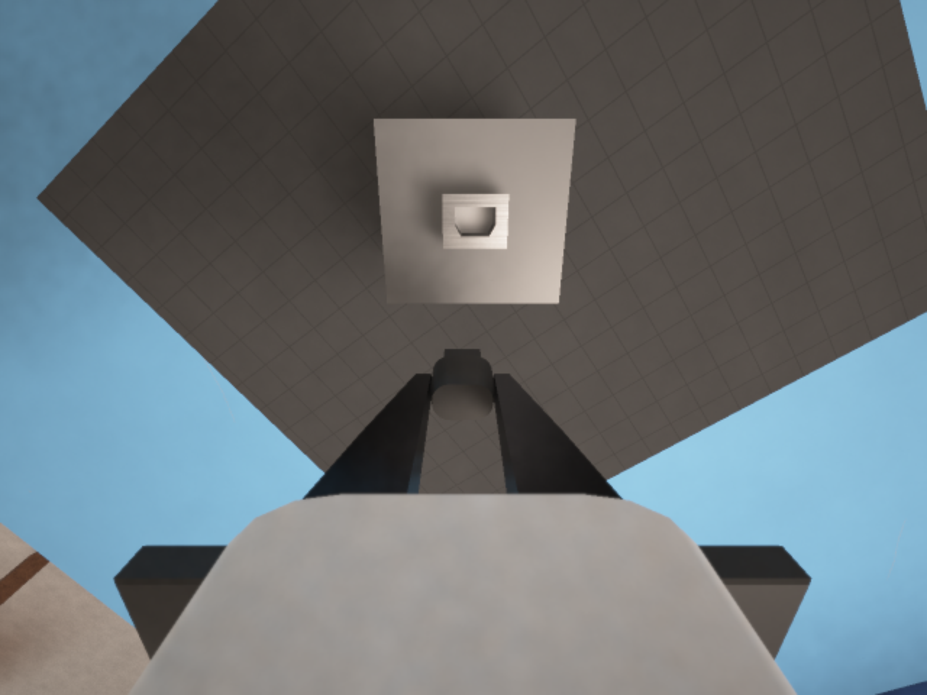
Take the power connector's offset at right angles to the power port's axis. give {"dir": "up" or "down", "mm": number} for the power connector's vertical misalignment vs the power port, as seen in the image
{"dir": "down", "mm": 46.7}
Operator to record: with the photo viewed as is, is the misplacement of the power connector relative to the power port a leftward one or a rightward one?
Leftward
